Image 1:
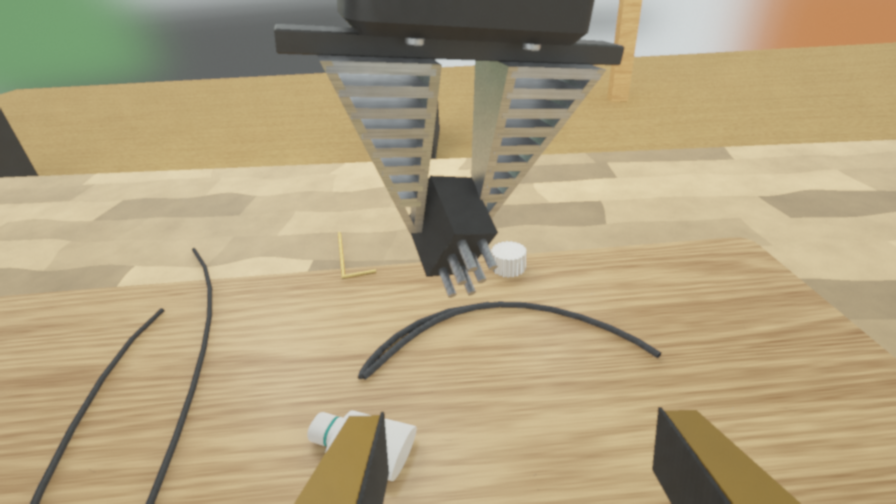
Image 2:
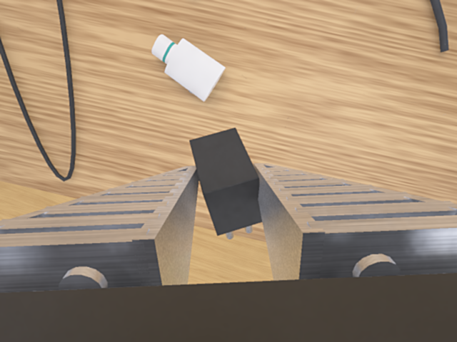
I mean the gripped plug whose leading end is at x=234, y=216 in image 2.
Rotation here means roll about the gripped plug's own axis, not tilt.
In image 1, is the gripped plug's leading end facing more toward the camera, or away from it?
toward
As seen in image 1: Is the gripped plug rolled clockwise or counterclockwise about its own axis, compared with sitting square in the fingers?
clockwise
